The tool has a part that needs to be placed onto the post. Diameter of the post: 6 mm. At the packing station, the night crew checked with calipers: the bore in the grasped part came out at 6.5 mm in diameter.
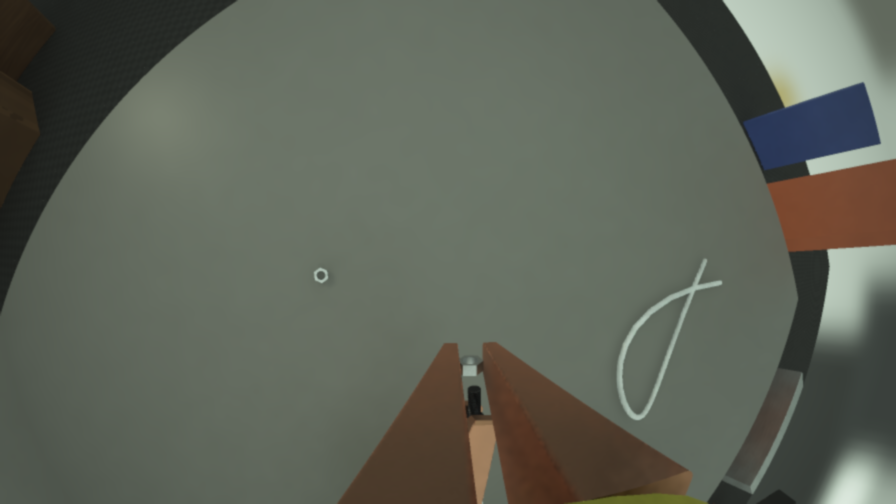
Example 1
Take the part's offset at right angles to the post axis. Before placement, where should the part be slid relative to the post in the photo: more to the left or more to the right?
It should be slid more to the right.
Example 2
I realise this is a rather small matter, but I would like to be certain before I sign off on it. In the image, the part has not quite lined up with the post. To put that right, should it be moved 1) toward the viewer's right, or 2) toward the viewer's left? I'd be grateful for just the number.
1
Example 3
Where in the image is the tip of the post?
(474,388)
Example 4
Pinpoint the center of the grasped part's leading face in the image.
(470,370)
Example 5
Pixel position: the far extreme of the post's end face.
(474,385)
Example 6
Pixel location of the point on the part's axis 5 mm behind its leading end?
(470,360)
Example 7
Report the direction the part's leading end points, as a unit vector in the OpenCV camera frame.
[0.04, 0.99, 0.14]
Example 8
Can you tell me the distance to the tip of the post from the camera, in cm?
14.7 cm
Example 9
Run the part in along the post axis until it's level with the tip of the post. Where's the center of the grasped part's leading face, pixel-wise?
(470,387)
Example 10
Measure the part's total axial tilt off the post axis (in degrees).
0
